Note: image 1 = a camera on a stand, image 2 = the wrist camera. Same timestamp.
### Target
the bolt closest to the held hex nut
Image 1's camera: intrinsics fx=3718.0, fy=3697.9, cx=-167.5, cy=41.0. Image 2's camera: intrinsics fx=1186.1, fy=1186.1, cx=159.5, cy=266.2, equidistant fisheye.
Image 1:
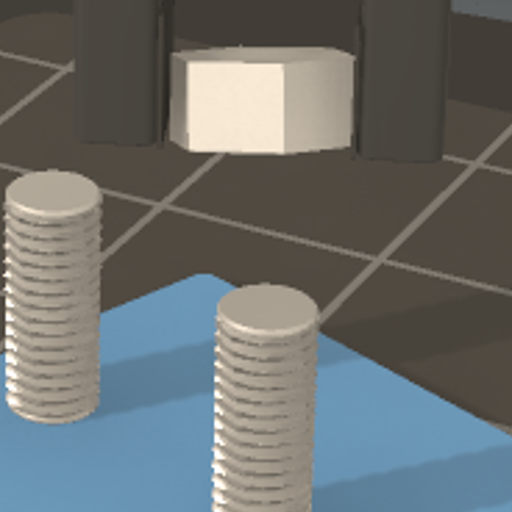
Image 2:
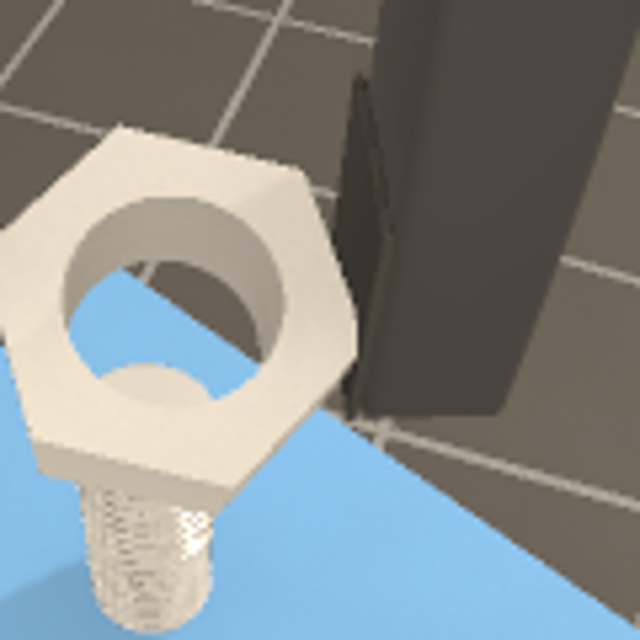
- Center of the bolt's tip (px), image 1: (267, 306)
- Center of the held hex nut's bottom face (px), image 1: (262, 143)
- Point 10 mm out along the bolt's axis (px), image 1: (269, 249)
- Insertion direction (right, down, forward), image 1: [0.02, 0.91, 0.42]
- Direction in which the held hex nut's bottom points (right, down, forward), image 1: [0.02, 1.00, 0.09]
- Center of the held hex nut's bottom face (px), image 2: (163, 351)
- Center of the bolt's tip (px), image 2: (145, 420)
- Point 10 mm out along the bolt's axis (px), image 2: (143, 364)
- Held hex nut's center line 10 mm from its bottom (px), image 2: (170, 313)
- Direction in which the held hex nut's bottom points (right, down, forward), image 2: [-0.05, 0.36, 0.93]
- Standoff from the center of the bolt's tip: 23.7 mm
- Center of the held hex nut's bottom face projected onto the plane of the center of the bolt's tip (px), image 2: (164, 489)
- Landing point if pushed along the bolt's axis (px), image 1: (258, 280)
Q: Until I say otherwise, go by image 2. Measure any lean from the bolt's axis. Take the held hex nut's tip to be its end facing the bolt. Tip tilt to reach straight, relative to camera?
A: 19.6° toward the camera.
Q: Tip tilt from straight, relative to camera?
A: 19.6° away from the camera.
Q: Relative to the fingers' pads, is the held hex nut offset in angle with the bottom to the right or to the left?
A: Left
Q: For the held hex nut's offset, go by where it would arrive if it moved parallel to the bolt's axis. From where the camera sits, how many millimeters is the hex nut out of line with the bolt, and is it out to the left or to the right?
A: 1.9 mm, to the right
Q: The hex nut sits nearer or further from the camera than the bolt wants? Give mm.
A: Nearer, 8.4 mm.
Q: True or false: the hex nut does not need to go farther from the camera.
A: False
